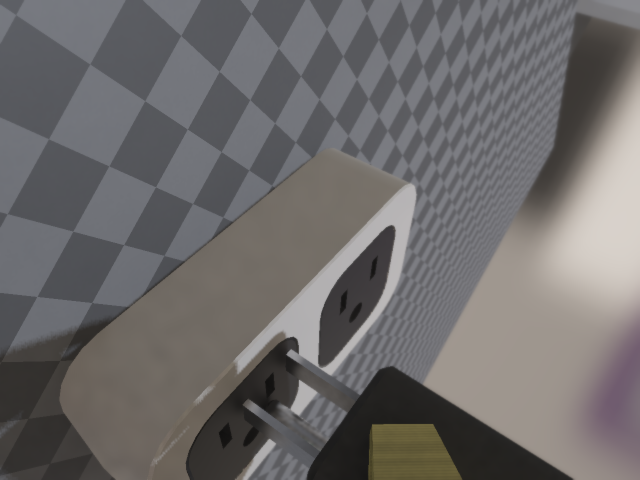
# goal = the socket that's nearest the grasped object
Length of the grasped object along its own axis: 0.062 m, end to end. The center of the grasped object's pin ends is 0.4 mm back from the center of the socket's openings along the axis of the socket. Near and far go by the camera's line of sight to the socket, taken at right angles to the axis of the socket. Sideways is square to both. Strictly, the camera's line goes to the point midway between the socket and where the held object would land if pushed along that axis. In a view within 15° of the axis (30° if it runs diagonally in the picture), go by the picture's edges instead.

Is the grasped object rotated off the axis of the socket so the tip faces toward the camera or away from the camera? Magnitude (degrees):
Toward, 2°
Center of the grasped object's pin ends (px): (267, 395)
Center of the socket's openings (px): (250, 421)
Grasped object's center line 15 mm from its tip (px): (329, 439)
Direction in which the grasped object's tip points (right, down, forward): [-0.81, -0.45, 0.36]
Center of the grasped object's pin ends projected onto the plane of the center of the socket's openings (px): (265, 394)
